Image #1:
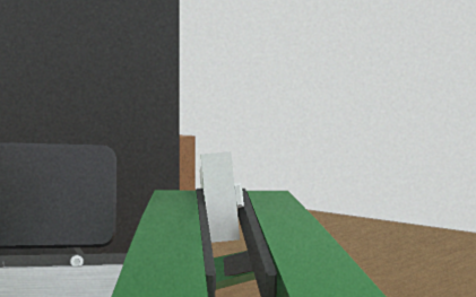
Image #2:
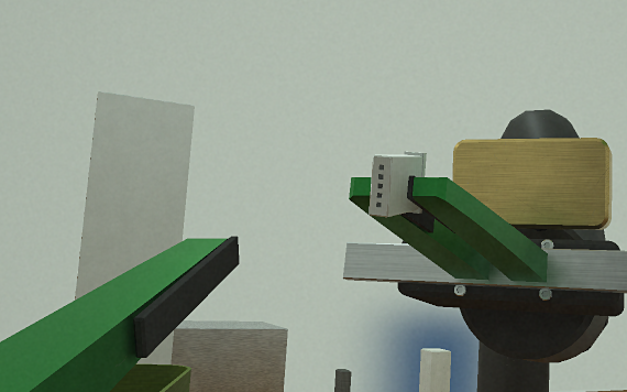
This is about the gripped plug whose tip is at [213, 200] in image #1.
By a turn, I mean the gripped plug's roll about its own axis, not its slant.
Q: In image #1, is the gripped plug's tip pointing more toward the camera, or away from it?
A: away
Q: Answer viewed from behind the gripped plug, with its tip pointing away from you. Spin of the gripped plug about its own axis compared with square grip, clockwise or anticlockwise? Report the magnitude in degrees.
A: anticlockwise, 5.2 deg
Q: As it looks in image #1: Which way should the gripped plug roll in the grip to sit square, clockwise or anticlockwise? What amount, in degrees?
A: clockwise, 5.2 deg
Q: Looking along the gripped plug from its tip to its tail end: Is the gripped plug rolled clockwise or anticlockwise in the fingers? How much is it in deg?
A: clockwise, 5.2 deg
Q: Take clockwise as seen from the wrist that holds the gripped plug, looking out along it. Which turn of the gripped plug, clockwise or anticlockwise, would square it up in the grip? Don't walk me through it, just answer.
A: clockwise
